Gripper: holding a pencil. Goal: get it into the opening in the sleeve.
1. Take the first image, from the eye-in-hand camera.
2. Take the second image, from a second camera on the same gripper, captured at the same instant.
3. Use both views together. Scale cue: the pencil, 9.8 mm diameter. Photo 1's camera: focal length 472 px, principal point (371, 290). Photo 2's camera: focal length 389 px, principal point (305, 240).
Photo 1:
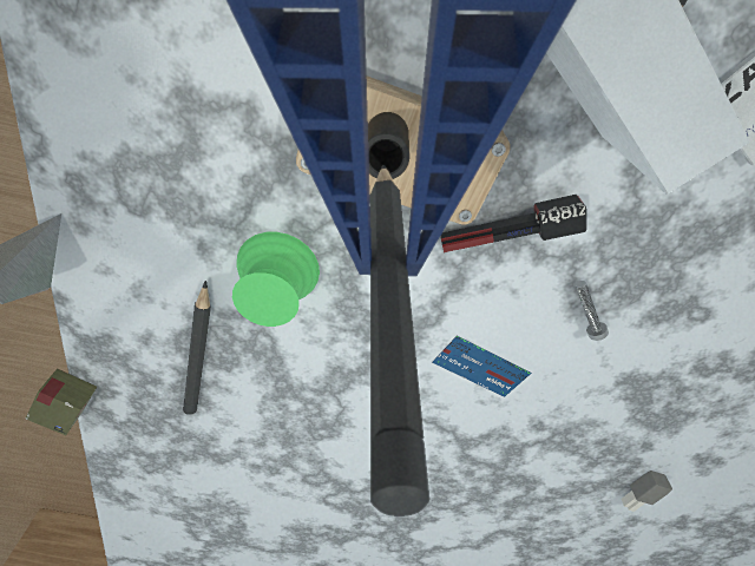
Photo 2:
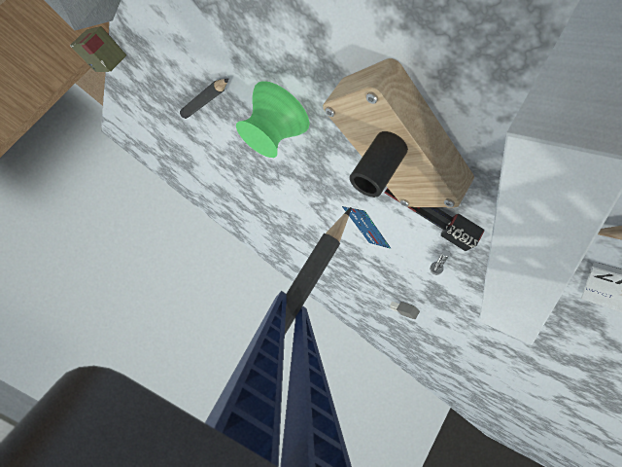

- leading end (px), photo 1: (383, 166)
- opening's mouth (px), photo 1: (385, 157)
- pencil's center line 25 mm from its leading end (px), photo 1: (385, 203)
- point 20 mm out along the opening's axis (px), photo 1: (384, 177)
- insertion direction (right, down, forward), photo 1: [0.05, -0.58, 0.81]
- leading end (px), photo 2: (351, 207)
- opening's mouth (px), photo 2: (364, 186)
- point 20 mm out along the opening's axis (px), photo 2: (344, 216)
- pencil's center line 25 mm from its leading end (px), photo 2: (325, 249)
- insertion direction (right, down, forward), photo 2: [0.54, -0.80, 0.27]
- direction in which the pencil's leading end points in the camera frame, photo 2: [0.52, -0.84, 0.16]
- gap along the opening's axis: 15.0 mm
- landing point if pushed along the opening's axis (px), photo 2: (366, 184)
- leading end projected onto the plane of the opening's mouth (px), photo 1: (384, 151)
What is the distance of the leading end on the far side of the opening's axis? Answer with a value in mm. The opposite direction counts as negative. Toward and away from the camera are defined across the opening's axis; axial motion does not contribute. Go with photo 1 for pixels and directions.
-2.2
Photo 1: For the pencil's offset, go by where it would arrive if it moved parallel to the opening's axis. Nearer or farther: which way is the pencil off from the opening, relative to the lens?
Nearer
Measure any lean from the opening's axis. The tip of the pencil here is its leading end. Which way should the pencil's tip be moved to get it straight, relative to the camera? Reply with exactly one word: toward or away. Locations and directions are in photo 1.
away
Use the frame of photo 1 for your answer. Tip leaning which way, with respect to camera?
Toward the camera.
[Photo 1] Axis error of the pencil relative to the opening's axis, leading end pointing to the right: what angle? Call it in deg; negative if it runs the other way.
-3
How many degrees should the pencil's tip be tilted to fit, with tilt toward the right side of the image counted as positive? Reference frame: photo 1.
3°
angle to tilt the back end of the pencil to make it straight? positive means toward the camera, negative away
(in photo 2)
+6°
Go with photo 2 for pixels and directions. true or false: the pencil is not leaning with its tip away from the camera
true
